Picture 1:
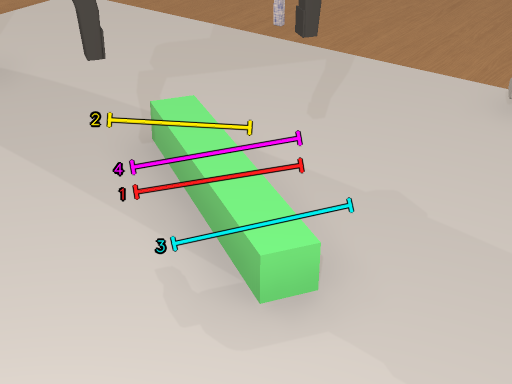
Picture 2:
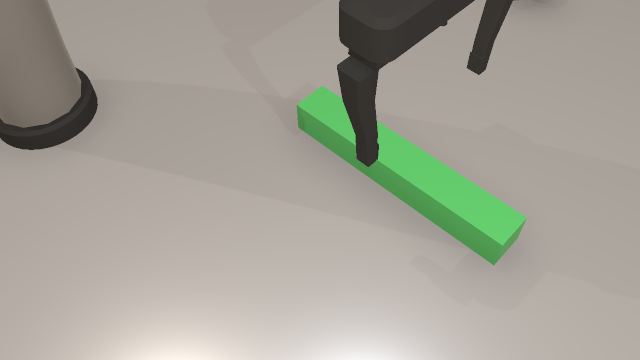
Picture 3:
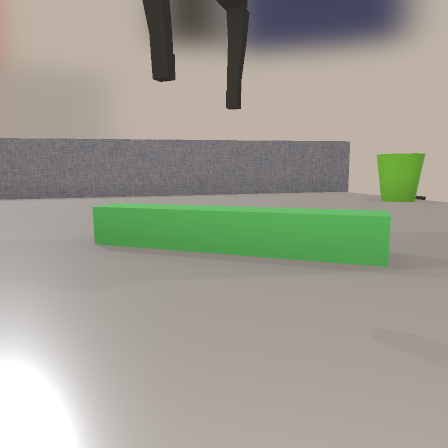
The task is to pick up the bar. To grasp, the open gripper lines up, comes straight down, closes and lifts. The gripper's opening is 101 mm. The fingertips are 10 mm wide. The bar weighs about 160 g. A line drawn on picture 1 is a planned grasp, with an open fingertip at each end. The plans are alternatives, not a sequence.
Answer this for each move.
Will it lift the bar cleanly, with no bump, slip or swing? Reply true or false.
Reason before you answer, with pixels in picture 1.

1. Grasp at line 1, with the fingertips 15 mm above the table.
Open fingertips: [136, 191] and [301, 165]
Way in: clear.
The fingers overlap it by 13 mm from their tips.
Width at the pads: 30 mm
Once gripped, the pads press on it head-on.
Weight: about 160 g
Center of mass: [221, 181], 1 mm horizontally from the middle of where it's gripped
The pads can hold that.
Answer: true

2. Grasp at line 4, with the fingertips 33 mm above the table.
Open fingertips: [132, 167] and [299, 138]
Way in: clear.
Between the pads: nothing. They close 5 mm short of it.
Answer: false
